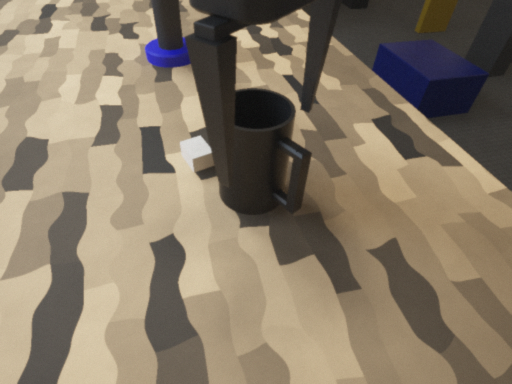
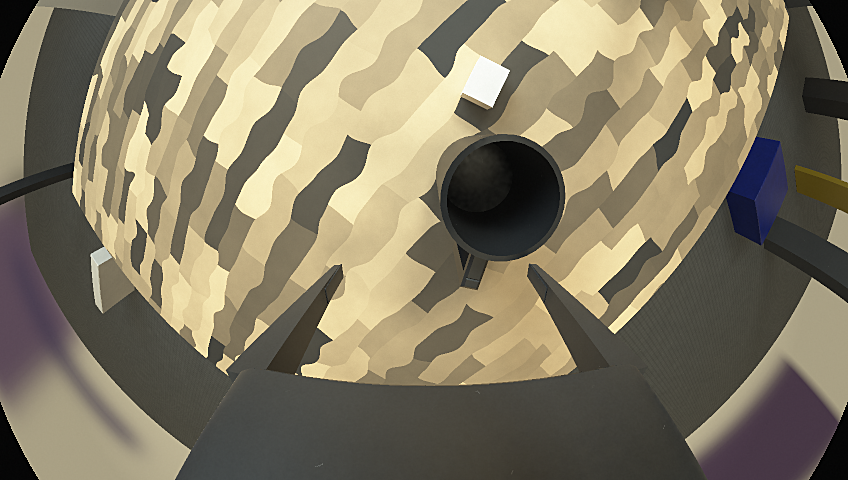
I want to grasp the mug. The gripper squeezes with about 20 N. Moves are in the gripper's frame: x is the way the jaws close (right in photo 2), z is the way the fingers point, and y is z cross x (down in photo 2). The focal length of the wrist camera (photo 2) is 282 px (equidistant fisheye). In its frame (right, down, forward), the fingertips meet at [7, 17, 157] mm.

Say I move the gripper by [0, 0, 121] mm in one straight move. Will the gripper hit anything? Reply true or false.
true

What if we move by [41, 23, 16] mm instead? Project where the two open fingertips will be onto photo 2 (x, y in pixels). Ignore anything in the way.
[415, 291] and [569, 287]

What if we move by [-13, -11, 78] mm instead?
[353, 215] and [484, 214]

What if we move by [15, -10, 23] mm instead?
[373, 240] and [539, 240]

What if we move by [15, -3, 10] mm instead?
[370, 258] and [545, 257]
